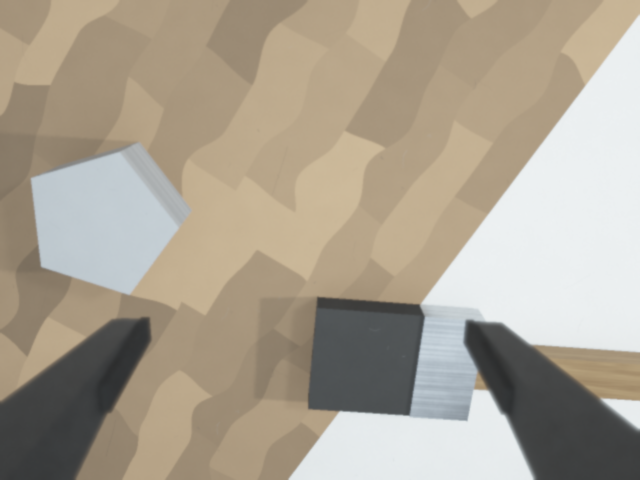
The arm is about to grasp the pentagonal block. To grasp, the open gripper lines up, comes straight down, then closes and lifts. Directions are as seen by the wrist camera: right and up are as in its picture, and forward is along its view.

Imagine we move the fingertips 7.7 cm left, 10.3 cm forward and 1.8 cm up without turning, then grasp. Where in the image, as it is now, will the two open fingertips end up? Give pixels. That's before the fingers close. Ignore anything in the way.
[30, 241] and [202, 243]

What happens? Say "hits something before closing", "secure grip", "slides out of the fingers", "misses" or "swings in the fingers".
secure grip

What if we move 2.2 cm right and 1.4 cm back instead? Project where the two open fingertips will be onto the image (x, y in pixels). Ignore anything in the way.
[247, 338] and [596, 341]

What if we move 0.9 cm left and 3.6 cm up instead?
[109, 157] and [422, 161]
